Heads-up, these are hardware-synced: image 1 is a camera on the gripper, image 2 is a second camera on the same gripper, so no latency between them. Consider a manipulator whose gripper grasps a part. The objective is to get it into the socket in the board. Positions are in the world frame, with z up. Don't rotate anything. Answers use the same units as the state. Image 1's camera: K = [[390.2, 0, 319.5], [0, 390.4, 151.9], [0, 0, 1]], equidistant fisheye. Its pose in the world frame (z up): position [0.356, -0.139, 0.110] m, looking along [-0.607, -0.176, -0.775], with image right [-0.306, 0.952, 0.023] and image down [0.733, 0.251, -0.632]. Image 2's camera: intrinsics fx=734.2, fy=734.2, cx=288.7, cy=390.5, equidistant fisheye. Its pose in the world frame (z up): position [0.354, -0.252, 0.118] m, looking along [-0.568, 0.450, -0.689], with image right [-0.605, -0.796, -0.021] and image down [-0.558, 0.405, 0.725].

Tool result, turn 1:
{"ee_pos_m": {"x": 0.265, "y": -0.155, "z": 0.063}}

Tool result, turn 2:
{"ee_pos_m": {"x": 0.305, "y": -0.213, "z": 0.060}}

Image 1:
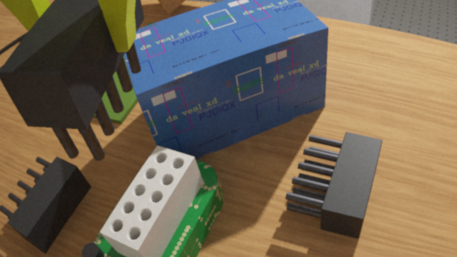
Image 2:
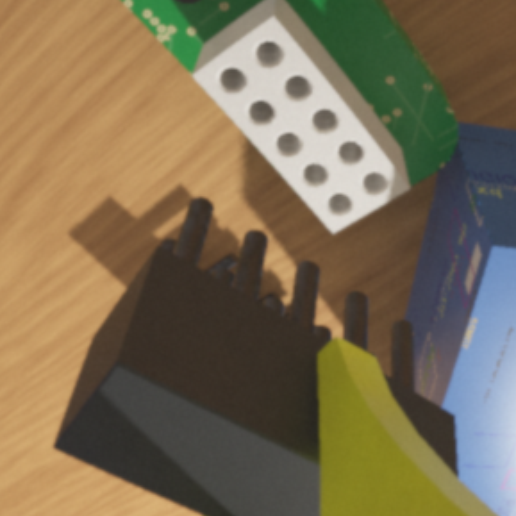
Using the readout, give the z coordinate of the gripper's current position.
0.060
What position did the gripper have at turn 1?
{"x": 0.265, "y": -0.155, "z": 0.063}
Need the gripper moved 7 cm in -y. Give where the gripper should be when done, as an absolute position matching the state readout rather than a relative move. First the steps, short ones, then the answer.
Now at {"x": 0.305, "y": -0.213, "z": 0.060}
Move by {"x": 0.000, "y": -0.070, "z": 0.000}
x: 0.305 + 0.000 = 0.305
y: -0.213 - 0.070 = -0.283
z: 0.060 + 0.000 = 0.060
=> {"x": 0.305, "y": -0.283, "z": 0.060}
